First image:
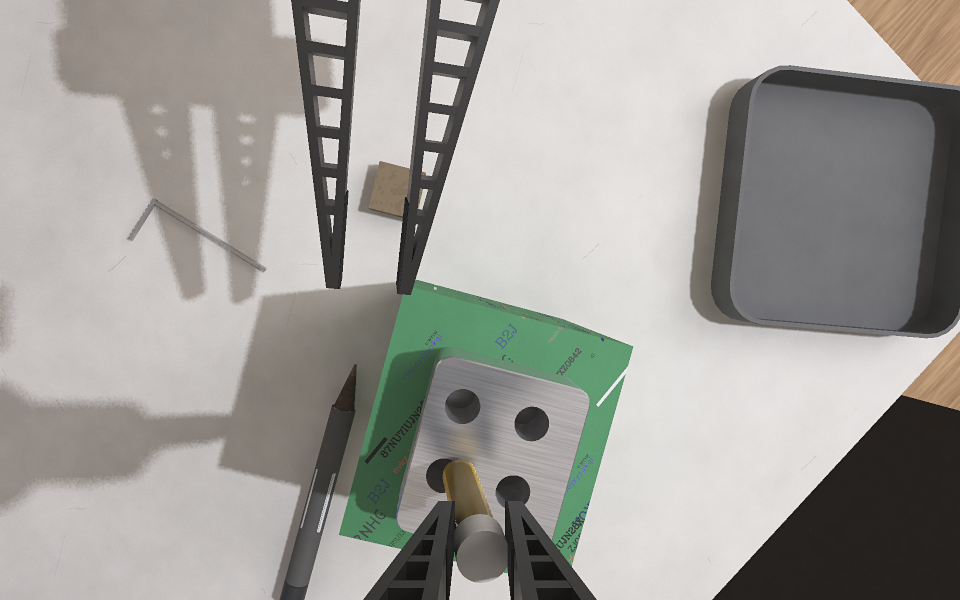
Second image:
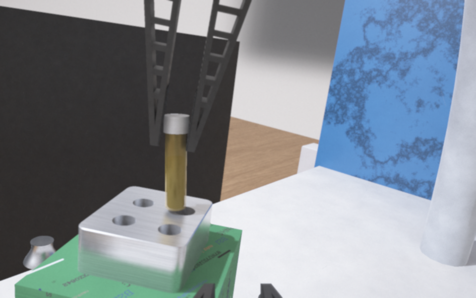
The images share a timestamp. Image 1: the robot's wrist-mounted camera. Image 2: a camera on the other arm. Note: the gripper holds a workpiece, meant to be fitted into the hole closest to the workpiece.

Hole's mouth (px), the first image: (443,475)
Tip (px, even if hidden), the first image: (459,474)
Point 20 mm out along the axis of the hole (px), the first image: (444,499)
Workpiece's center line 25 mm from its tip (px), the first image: (469,508)
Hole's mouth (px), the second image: (184,210)
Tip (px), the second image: (175,207)
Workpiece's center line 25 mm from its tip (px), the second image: (176,163)
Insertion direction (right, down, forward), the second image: [-0.13, 0.96, 0.26]
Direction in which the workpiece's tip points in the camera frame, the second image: [-0.04, 0.98, 0.21]
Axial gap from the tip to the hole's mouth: 2.0 mm
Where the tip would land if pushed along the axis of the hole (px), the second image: (175,210)
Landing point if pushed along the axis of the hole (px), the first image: (458,472)

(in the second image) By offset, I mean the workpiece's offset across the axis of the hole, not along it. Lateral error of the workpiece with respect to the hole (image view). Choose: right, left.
Left

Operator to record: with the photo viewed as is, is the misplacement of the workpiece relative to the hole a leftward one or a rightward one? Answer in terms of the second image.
Leftward

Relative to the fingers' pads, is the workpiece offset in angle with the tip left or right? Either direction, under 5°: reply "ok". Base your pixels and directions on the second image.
Right

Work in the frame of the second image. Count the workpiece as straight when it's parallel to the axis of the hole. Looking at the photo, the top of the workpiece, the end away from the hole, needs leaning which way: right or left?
right

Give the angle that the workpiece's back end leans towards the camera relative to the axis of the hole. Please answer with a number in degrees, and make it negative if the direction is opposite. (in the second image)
-3

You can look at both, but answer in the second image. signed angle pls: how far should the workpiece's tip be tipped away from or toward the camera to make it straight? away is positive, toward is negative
+3°

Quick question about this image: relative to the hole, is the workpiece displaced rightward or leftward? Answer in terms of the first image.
It's displaced rightward.

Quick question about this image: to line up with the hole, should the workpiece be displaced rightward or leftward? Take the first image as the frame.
It should be displaced leftward.

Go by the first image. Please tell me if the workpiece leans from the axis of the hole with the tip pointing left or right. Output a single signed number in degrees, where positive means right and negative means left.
-4

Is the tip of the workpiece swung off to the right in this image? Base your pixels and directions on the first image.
No.

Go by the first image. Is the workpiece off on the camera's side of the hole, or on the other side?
the camera's side

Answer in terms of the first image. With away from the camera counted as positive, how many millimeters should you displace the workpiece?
0.7 mm
